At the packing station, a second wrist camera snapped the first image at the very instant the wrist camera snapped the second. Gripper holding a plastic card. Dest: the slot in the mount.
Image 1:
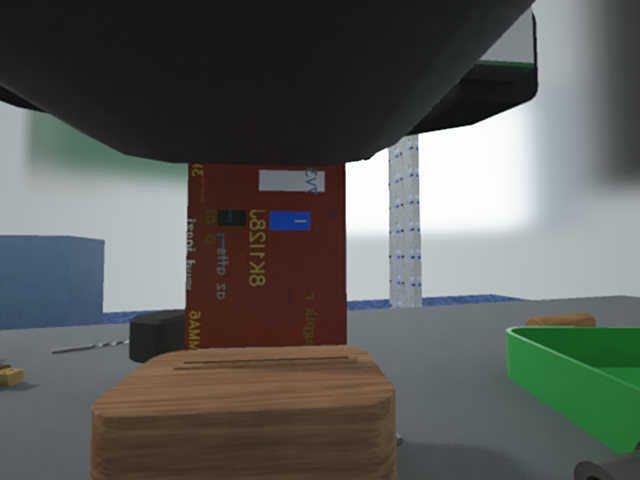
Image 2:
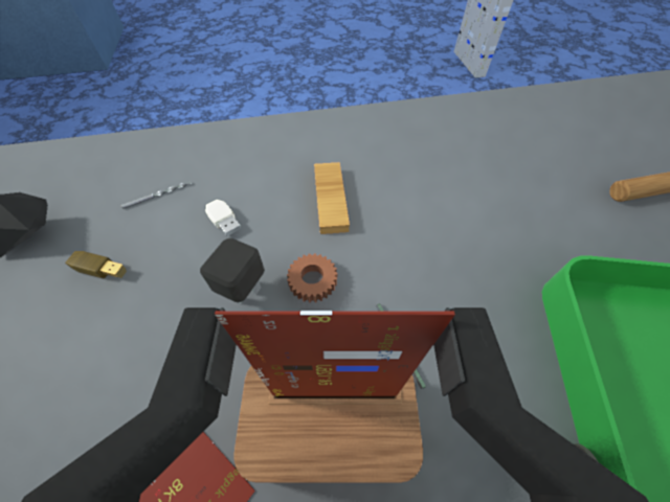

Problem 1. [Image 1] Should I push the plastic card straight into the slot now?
Yes. It's lined up and straight, so slide it straight in.

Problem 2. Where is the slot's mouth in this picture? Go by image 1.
x=268, y=360

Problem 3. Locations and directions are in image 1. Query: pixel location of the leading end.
x=267, y=346

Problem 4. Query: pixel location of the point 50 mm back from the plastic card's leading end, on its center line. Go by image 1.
x=268, y=199

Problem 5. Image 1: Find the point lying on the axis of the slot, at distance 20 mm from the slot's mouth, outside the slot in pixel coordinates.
x=268, y=300

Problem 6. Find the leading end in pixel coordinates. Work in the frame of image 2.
x=334, y=395

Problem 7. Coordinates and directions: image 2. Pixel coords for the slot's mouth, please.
x=335, y=396

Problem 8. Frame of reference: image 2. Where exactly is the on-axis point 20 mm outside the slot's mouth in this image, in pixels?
x=335, y=385

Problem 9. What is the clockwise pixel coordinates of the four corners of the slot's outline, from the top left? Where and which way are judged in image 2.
x=274, y=393, x=395, y=393, x=396, y=398, x=274, y=398

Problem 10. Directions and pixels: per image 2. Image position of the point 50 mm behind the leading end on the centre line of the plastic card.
x=334, y=360

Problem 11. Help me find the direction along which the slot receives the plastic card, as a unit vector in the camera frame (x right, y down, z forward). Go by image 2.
[0.00, 0.57, 0.82]

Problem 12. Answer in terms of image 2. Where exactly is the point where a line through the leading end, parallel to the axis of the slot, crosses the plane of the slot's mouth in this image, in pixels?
x=335, y=397

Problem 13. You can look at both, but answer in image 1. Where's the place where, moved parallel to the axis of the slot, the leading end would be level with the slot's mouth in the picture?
x=267, y=360

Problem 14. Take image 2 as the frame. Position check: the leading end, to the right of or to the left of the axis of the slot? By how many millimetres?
Left, 0.2 mm

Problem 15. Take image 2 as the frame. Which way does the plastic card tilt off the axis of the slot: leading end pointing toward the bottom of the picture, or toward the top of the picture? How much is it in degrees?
0°

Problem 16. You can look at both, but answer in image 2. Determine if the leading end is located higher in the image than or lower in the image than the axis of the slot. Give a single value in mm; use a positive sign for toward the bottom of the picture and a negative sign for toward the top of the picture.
+0.3
